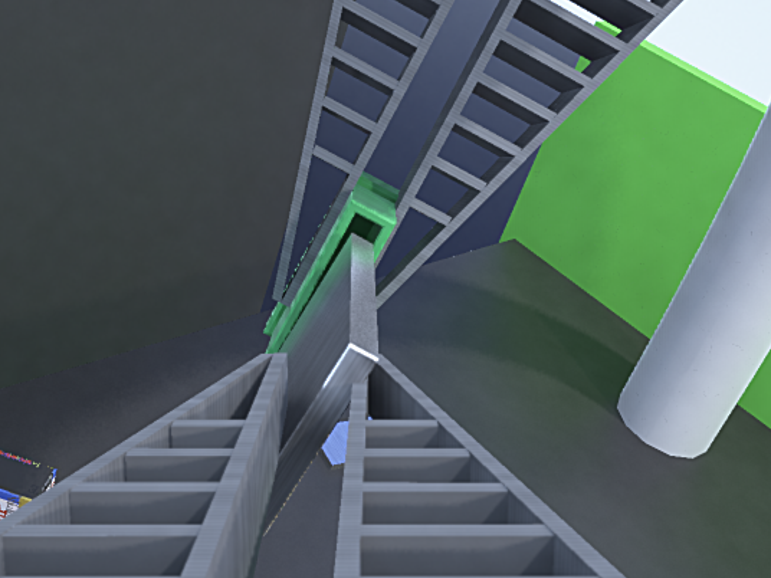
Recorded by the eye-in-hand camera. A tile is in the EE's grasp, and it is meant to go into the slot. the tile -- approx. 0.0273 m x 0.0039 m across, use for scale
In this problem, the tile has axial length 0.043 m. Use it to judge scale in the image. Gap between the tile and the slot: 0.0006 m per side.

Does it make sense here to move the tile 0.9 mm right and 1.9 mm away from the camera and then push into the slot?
No. That move goes the wrong way. Tilt the tile's rear end 2 deg left and 5 deg toward the camera, pivoting on its tip. Twist it 2 deg counterclockwise, as seen from its rear end. Move the tile 0.9 mm right and 1.9 mm toward the camera. Then push it straight in.
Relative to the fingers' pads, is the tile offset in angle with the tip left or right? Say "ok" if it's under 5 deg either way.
ok
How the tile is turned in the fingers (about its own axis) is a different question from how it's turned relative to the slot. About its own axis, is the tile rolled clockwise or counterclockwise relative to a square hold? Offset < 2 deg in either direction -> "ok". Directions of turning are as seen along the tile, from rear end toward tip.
Clockwise
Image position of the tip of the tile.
[319, 307]
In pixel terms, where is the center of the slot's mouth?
[327, 295]
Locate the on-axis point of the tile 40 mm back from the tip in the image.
[307, 430]
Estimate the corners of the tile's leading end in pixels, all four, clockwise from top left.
[352, 232], [373, 244], [289, 378], [268, 368]
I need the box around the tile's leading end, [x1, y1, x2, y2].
[268, 232, 373, 378]
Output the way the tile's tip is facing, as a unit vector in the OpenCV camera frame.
[-0.04, -0.28, 0.96]
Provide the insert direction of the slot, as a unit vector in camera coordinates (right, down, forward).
[-0.01, -0.18, 0.98]
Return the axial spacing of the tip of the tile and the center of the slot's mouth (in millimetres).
1.4 mm
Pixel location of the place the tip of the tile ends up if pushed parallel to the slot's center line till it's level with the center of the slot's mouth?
[320, 304]
